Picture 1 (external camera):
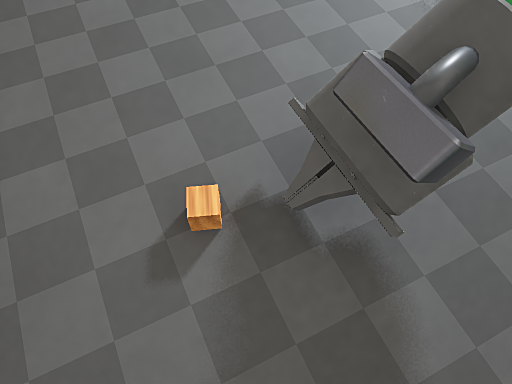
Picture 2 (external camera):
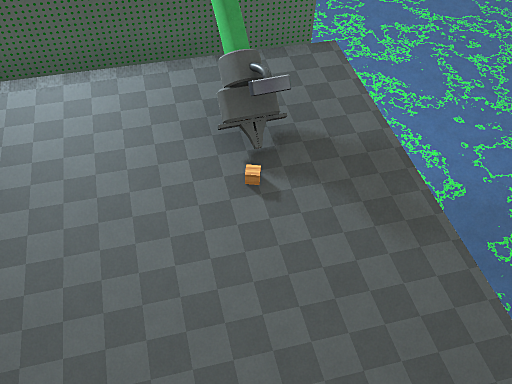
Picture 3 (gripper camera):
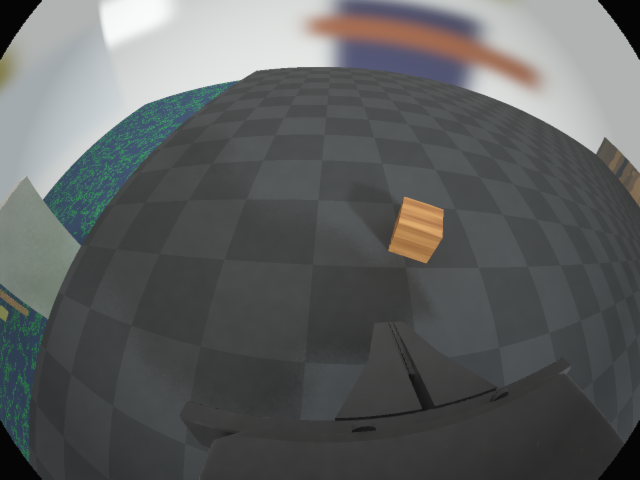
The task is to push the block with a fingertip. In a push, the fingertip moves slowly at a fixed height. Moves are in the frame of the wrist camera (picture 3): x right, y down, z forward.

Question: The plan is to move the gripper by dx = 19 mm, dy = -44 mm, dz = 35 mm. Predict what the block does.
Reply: It slides, and turns clockwise by about 25° (seen from above).

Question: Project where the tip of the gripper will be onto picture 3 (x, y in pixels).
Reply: (404, 226)
